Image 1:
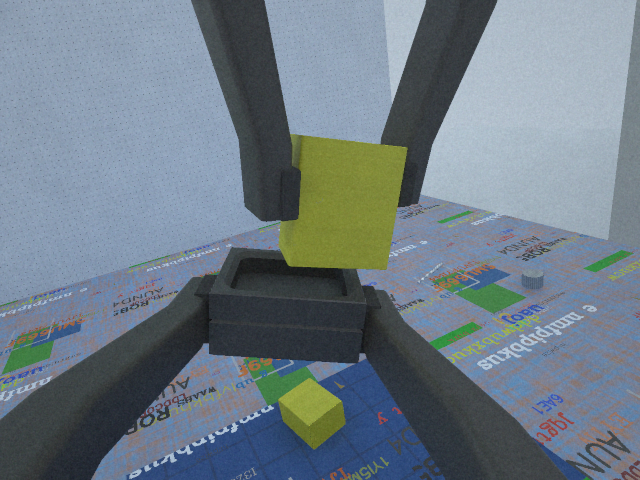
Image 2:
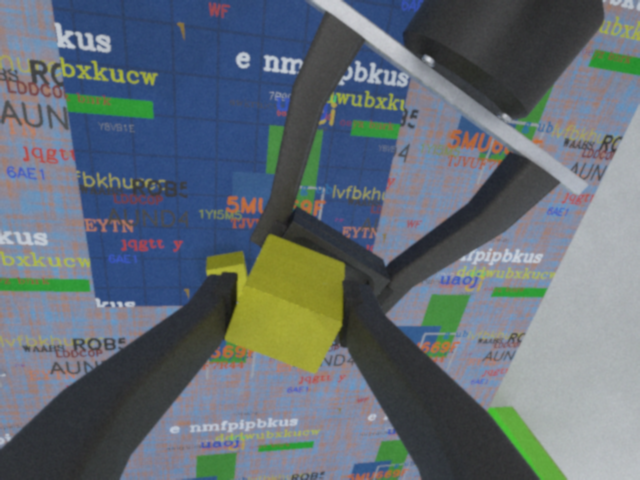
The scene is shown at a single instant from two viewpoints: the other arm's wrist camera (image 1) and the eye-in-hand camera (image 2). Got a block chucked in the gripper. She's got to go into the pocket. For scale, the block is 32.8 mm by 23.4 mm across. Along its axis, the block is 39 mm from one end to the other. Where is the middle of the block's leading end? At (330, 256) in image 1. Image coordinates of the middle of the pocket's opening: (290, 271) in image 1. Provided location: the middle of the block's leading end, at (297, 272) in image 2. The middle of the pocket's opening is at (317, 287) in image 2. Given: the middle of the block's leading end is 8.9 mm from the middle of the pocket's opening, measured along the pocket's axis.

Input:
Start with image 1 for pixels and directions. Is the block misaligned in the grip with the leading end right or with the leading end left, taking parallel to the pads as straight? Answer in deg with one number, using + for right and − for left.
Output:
-6
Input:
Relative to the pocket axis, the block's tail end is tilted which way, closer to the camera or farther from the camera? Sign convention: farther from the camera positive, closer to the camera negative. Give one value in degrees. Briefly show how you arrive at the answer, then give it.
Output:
If it were straight, the block would be seen about 68° from end-on
It's seen about 73° from end-on
Its tail end leans 73 - 68 = 5° farther from the camera, so its leading end points closer to the camera
So: 5
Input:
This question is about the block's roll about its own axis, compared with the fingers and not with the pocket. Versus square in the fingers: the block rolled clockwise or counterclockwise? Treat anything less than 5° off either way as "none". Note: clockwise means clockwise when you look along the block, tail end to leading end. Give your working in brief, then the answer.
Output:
Across its leading end, its midline runs from (282, 254) to (374, 258)
Square in the fingers, that would run from (286, 259) to (368, 254)
So it's rolled about 16° clockwise
So: clockwise
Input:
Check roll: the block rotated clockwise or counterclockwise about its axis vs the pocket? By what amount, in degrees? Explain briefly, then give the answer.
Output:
Across its leading end, its midline runs from (282, 254) to (374, 258)
Matched to the pocket, that would run from (282, 251) to (377, 261)
So it's rolled about 11° counterclockwise
So: 11° counterclockwise
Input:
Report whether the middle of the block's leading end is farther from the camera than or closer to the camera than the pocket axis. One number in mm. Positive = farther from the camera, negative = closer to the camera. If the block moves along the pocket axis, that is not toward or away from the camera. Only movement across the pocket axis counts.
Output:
-4.8
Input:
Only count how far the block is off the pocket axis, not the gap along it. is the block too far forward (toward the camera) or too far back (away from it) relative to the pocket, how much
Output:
too far forward, 4.8 mm
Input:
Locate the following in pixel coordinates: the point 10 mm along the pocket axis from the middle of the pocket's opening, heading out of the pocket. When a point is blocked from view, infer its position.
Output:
(292, 245)
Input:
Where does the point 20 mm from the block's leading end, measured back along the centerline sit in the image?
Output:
(337, 199)
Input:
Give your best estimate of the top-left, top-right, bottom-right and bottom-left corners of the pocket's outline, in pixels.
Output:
(241, 252), (341, 259), (349, 294), (228, 286)
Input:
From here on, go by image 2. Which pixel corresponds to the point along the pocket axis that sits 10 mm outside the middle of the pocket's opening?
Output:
(316, 298)
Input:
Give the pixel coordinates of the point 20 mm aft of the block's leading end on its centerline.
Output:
(290, 299)
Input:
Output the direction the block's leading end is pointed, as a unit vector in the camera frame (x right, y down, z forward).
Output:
[0.10, -0.42, 0.90]
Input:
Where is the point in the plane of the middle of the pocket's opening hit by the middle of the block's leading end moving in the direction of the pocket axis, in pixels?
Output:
(298, 262)
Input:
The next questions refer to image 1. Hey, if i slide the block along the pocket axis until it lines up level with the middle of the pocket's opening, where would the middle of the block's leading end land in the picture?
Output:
(327, 280)
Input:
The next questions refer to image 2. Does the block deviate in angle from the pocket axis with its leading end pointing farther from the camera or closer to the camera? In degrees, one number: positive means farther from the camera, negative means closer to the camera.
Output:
-3
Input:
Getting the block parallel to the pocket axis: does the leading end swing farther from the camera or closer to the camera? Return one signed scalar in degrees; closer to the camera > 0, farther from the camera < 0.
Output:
-3
